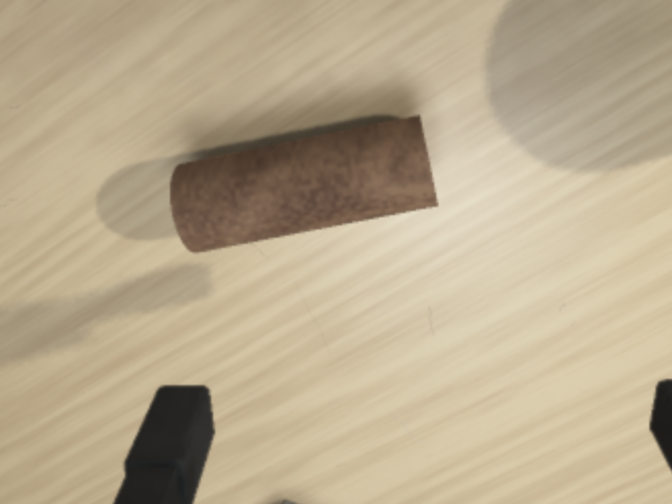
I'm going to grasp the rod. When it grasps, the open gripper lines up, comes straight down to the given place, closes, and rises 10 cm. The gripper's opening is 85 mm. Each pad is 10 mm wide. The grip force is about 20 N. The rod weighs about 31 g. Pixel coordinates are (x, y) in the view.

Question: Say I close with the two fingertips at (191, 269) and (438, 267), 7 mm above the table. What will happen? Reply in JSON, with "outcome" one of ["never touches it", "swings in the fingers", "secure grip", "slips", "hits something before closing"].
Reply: {"outcome": "never touches it"}
